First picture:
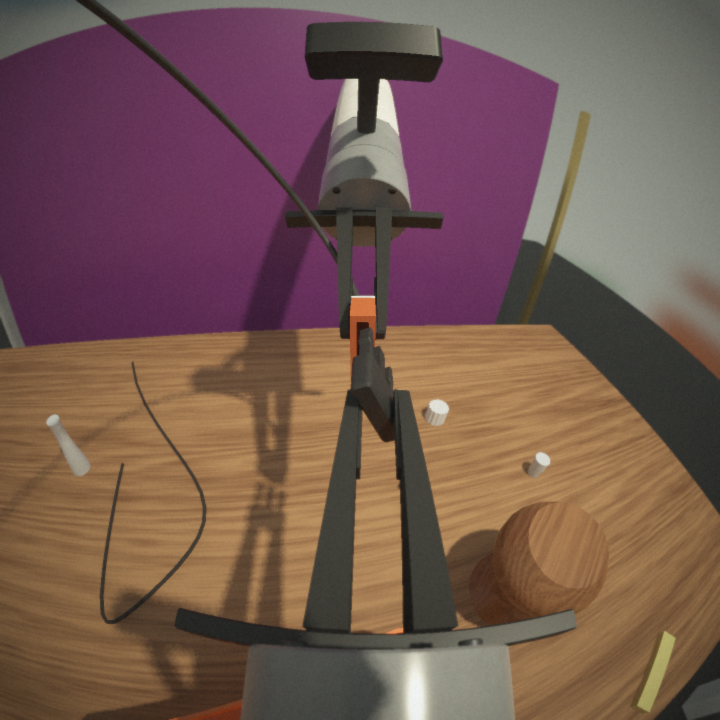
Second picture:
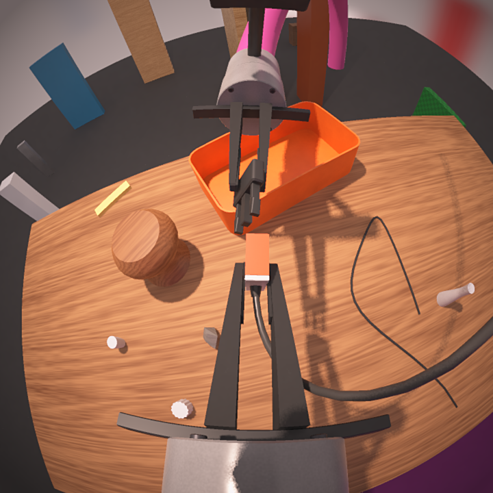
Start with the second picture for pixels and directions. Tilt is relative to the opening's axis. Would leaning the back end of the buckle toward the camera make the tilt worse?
No

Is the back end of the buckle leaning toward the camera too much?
No

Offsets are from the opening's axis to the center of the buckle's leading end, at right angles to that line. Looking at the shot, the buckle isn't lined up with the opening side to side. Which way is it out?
Left

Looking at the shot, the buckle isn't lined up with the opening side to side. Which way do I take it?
Right

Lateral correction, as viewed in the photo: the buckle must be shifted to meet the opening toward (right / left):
Right

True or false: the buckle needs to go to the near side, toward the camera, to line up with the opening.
False

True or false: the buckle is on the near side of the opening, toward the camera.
True
